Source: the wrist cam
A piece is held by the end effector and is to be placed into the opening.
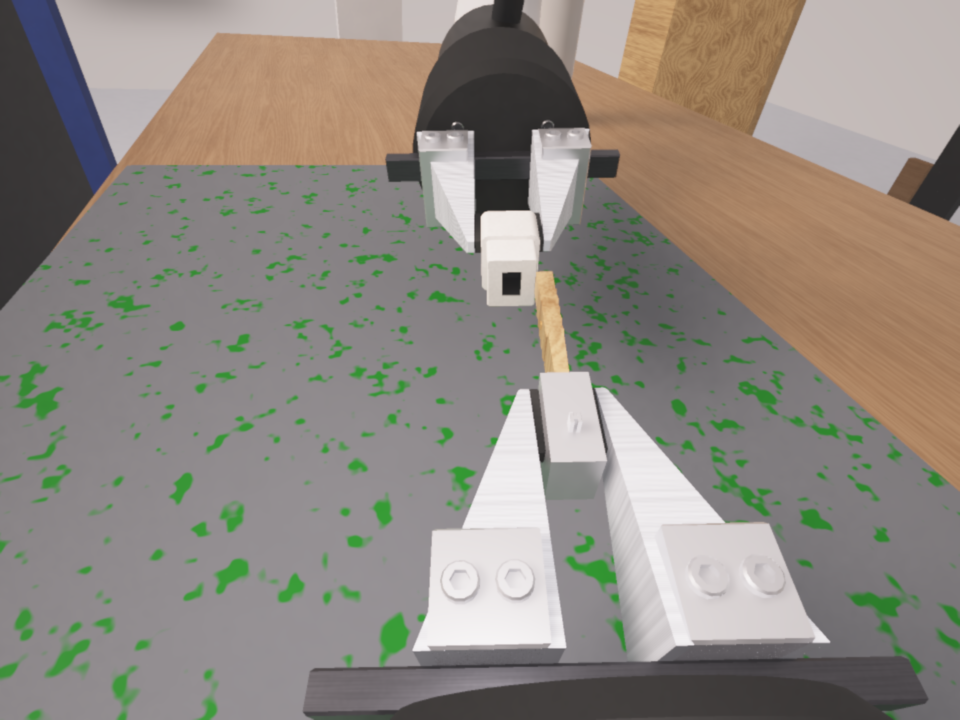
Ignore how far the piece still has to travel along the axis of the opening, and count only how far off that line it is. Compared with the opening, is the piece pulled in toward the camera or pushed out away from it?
Pulled in
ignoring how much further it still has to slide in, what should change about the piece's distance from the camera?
make it farther
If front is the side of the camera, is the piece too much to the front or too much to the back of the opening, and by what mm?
Too much to the front, 0.7 mm.
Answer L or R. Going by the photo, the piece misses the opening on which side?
R
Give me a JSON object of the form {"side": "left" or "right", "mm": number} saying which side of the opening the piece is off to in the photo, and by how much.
{"side": "right", "mm": 9.1}
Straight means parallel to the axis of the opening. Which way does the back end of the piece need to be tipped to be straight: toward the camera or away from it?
The back end needs to be tipped toward the camera.
